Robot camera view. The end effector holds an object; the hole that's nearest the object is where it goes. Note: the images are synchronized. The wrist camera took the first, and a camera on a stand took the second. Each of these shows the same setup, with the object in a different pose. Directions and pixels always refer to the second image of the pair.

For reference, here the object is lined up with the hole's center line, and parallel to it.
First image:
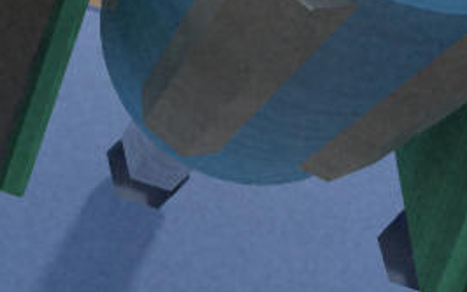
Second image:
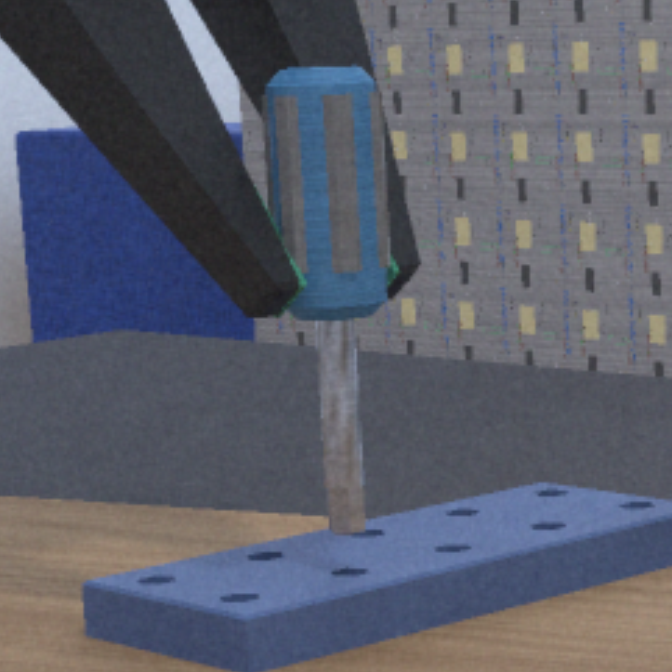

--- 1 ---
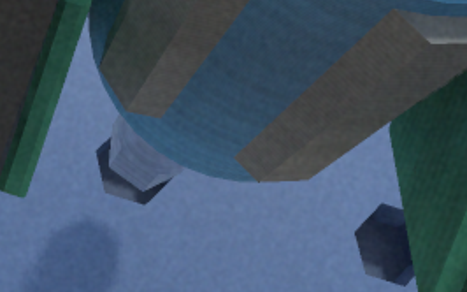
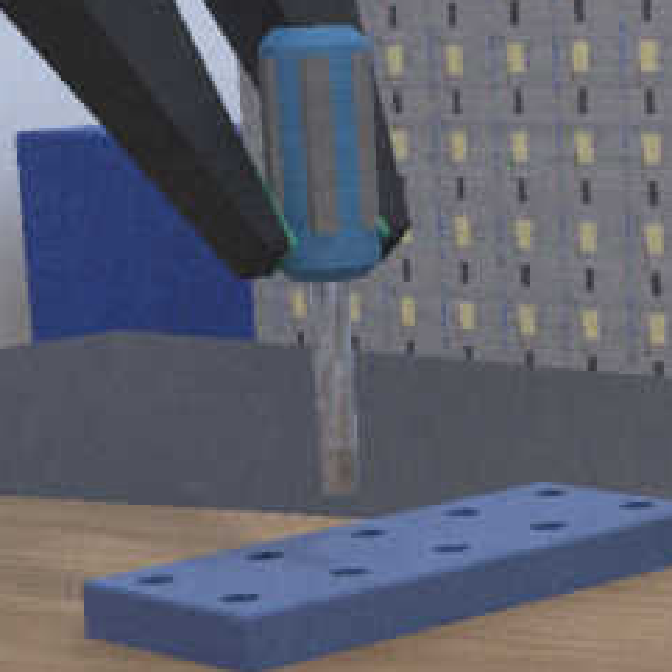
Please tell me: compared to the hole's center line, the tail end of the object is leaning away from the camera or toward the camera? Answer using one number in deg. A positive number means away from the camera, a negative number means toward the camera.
-1
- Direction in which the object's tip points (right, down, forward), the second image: [0.04, 0.97, 0.24]
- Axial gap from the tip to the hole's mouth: 16 mm

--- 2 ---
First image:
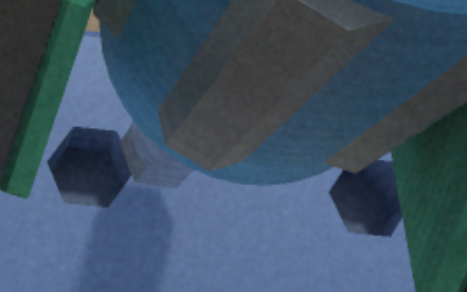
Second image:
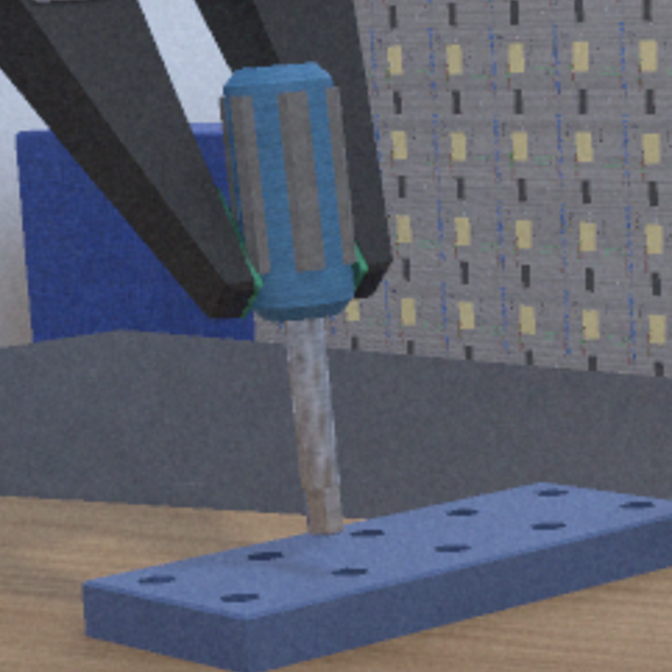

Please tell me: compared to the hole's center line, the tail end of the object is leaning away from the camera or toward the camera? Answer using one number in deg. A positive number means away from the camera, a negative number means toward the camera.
0
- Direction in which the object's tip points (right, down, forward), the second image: [0.08, 0.97, 0.22]
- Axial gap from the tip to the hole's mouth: 9 mm

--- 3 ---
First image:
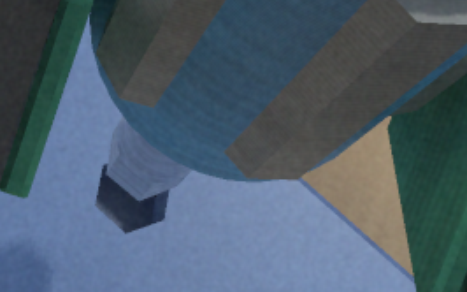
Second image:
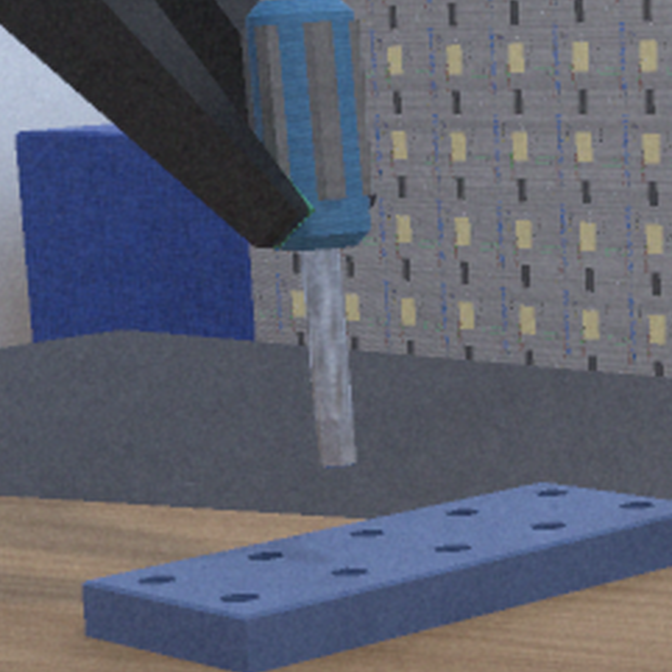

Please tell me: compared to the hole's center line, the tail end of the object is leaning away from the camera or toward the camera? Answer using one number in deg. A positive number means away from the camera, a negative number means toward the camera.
2
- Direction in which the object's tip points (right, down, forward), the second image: [0.07, 0.98, 0.19]
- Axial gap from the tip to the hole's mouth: 22 mm
